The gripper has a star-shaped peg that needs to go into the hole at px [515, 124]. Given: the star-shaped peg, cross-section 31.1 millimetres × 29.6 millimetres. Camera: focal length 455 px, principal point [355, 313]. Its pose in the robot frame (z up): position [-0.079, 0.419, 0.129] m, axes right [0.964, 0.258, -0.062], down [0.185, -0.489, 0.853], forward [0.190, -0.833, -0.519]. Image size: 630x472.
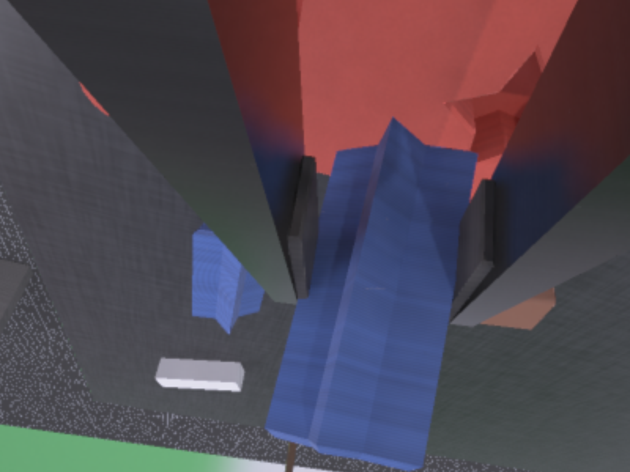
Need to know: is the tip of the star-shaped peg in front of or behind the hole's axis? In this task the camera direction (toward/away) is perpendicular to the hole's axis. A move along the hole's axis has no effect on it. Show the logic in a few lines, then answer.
Tip at [408, 161], hole at [515, 124]
Gap along the axis ≈ 18.9 mm
Pushed straight in, it lands at [409, 109]
Its miss has a component of 35.9 px toward the viewer
Scale that way ≈ 3.51 px/mm
Offset = 35.9 / 3.51 = 10.2 mm
Final answer: in front

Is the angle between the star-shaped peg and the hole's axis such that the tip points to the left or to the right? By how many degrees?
14 degrees right

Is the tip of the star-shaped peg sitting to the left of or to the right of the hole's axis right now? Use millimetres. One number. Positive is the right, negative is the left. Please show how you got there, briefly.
Tip at [408, 161], hole at [515, 124]
Gap along the axis ≈ 18.9 mm
Pushed straight in, it lands at [409, 109]
Its miss has a component of 105.1 px to the left
Scale that way ≈ 4.21 px/mm
Offset = 105.1 / 4.21 = 25.0 mm
Final answer: -25.0

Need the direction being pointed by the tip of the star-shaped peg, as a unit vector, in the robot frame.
[0.08, 0.33, -0.94]

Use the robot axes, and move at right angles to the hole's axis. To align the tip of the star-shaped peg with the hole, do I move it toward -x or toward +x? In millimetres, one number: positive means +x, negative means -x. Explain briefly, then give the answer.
Move to the right ≈ 25.0 mm, along [0.86, 0.51, 0.00]
Move away from the viewer ≈ 10.2 mm, along [0.51, -0.86, 0.00]
x: 25.0 × 0.86 + 10.2 × 0.51 = 26.7 mm
Final answer: 26.7

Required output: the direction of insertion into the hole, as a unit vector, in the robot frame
[0.00, 0.00, -1.00]

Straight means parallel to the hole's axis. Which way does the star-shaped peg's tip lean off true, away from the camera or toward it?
Toward

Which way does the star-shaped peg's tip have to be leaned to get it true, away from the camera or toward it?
Away

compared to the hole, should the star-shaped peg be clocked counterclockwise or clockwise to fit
clockwise

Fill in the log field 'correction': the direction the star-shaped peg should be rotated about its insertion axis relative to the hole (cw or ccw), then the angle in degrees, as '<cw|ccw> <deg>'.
cw 11

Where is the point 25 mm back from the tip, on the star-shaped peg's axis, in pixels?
[386, 264]

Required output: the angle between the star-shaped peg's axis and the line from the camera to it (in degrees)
57

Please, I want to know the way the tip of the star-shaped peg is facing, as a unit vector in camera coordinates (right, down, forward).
[0.22, -0.95, 0.23]

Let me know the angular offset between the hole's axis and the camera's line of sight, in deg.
38

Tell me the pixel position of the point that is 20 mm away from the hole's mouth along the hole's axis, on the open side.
[526, 180]
